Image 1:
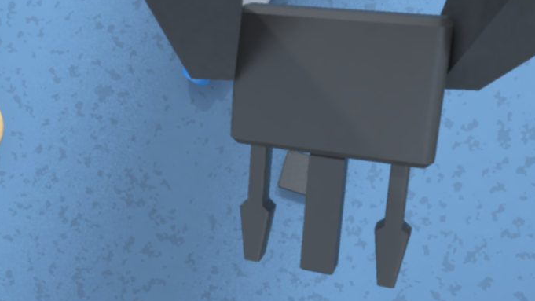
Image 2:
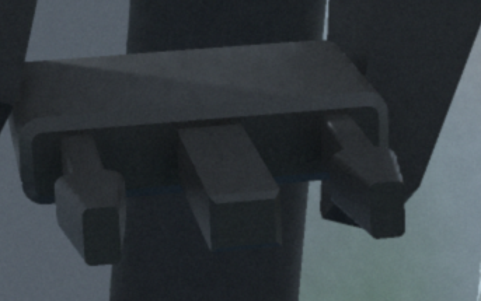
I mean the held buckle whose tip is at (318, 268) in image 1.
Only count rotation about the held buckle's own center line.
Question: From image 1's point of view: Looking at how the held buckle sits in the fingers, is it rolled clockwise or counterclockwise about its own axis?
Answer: clockwise
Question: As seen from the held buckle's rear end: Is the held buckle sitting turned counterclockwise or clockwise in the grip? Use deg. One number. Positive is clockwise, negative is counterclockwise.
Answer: 19
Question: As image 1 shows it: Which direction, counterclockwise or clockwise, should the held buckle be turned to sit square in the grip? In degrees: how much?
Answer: counterclockwise, 19°
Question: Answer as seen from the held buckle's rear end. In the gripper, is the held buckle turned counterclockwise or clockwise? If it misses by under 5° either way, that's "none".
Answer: clockwise
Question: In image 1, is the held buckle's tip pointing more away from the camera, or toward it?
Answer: away
